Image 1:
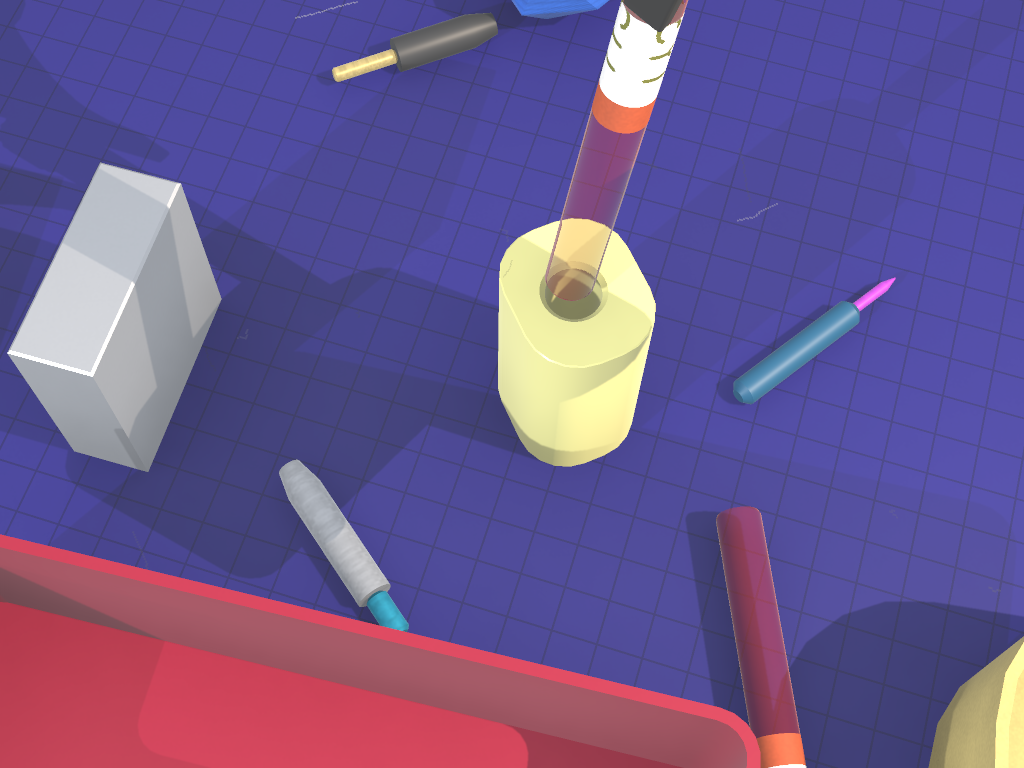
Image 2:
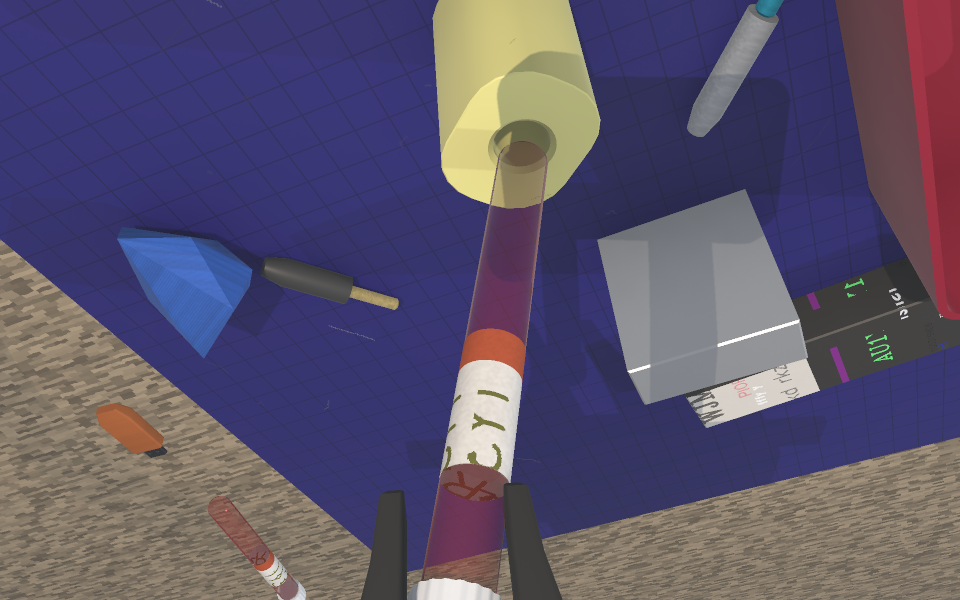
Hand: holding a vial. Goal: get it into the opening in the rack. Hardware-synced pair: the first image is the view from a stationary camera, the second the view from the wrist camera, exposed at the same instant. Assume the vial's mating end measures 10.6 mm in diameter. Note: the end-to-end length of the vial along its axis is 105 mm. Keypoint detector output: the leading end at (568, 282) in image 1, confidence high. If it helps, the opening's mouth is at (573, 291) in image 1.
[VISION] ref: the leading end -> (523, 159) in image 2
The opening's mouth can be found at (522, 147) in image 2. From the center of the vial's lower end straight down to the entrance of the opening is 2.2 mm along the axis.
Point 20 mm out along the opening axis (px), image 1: (579, 243)
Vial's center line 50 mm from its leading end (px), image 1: (618, 119)
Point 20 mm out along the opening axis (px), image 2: (532, 211)
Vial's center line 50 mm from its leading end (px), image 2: (496, 339)
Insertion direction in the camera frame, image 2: [-0.07, -0.75, 0.66]
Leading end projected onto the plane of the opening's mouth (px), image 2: (522, 152)
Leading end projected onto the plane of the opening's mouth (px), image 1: (568, 287)
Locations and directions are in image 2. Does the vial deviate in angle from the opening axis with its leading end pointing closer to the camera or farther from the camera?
Farther
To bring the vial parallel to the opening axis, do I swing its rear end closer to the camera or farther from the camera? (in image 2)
Farther
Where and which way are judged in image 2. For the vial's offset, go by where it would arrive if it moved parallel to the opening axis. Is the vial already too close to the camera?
No
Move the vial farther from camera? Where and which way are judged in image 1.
No
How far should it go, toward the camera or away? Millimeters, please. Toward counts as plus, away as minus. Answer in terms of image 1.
+1 mm
